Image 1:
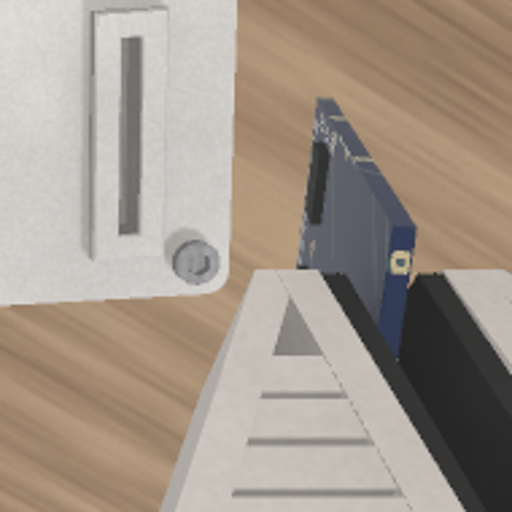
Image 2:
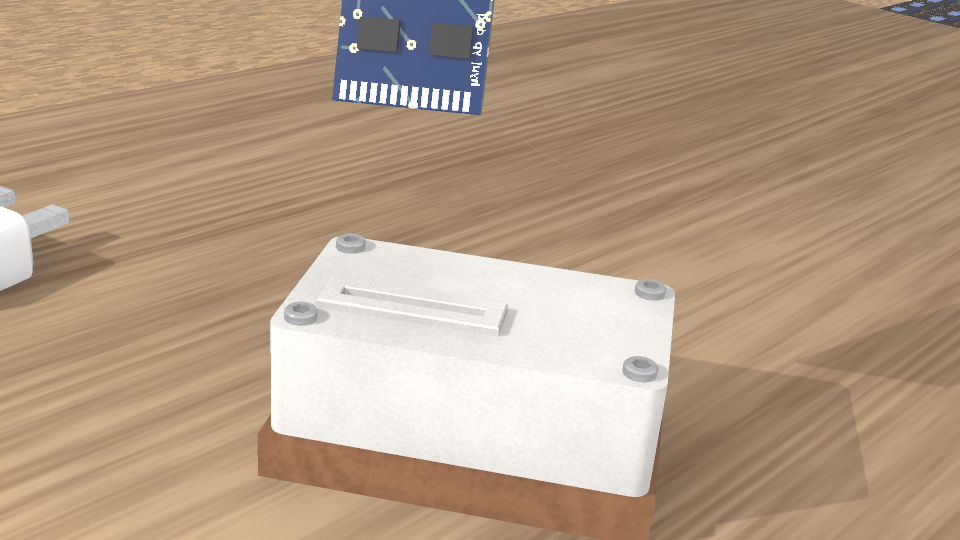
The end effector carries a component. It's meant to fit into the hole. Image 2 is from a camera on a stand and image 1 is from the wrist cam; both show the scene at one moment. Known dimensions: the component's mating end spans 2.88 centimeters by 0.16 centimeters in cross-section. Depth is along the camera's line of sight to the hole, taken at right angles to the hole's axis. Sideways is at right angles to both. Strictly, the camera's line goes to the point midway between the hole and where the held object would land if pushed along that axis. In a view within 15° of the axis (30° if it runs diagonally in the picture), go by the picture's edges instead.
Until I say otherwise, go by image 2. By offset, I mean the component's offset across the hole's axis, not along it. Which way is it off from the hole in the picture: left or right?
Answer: Left

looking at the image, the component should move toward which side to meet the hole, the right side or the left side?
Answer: the right side

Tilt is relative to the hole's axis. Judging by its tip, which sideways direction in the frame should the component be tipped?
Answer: Right

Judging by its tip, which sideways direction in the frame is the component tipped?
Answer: Left

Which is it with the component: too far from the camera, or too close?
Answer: Too close to the camera, 4.2 mm.

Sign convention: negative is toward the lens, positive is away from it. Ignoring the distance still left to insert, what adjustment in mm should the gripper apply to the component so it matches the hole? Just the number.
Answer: 4.2

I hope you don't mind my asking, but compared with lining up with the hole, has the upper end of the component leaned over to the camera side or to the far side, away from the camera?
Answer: Far side
